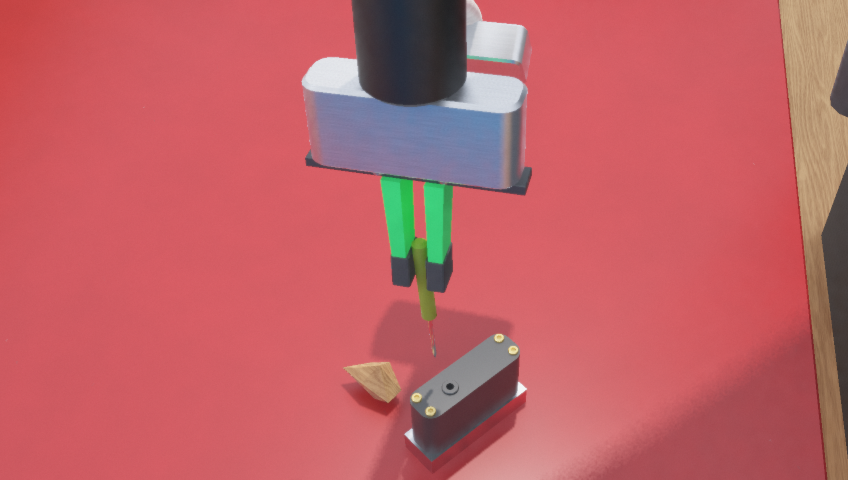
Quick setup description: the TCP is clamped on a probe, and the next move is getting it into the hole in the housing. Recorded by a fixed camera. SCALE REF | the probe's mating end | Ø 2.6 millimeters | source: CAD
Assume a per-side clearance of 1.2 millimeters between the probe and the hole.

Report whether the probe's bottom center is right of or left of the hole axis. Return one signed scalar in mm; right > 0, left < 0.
-8.4

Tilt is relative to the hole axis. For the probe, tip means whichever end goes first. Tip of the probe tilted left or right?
Right

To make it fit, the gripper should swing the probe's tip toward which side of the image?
Left

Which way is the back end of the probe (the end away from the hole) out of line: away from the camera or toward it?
Away from the camera

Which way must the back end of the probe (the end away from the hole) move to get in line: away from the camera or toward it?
Toward it

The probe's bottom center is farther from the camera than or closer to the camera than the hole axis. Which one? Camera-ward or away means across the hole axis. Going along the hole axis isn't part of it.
Farther

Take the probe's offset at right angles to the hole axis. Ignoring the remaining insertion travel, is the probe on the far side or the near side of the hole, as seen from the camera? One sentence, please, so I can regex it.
It is on the far side.
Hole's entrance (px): (450, 386)
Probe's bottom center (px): (435, 357)
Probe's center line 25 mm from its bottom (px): (431, 330)
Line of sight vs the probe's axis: 40°
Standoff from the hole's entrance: 21.2 mm
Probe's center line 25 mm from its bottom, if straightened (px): (433, 332)
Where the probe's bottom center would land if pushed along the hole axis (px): (436, 378)
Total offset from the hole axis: 10.7 mm
